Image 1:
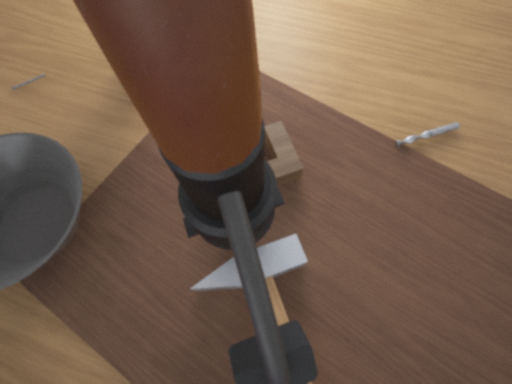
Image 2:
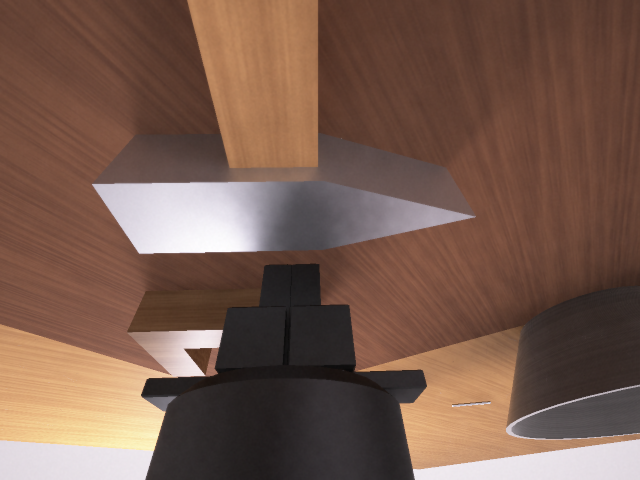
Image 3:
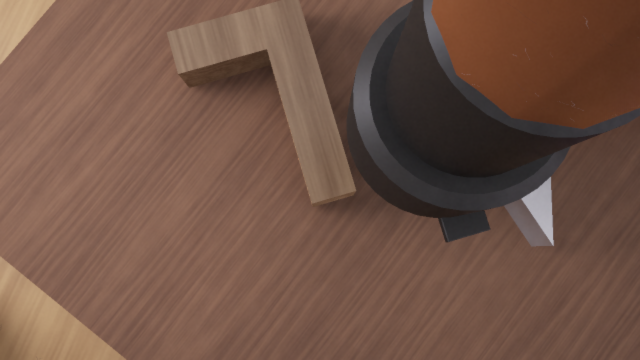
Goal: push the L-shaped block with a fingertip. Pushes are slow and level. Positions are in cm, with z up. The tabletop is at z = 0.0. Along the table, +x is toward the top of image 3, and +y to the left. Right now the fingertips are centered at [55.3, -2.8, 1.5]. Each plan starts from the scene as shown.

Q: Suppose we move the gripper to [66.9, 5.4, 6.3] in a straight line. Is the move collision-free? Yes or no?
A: Yes

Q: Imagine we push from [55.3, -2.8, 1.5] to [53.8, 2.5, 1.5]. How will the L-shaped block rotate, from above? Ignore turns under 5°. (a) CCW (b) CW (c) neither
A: b

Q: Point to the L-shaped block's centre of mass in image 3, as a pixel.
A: [279, 86]

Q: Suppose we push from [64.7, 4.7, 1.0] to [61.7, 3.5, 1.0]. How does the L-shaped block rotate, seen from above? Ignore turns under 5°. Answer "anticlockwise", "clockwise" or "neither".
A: clockwise

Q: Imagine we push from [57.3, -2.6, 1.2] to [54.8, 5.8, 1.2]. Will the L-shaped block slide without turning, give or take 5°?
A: No.
